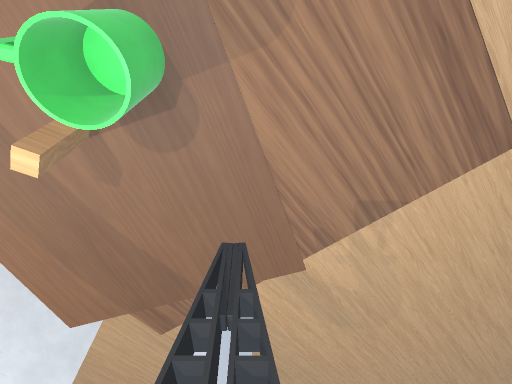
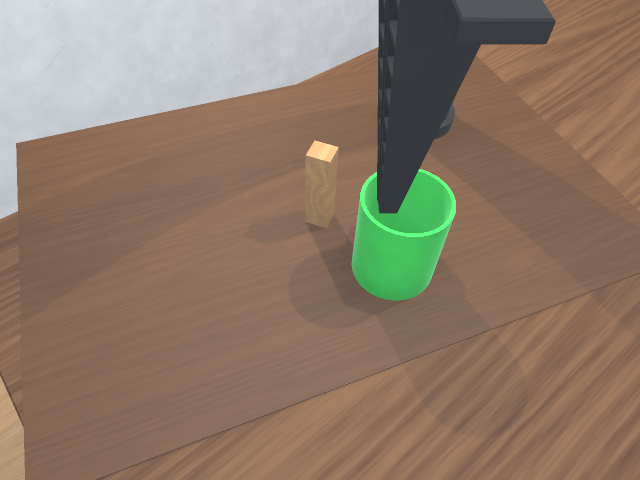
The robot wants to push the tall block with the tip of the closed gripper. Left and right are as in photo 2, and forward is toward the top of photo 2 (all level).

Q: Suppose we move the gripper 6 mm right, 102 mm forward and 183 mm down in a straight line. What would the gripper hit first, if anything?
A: The mug
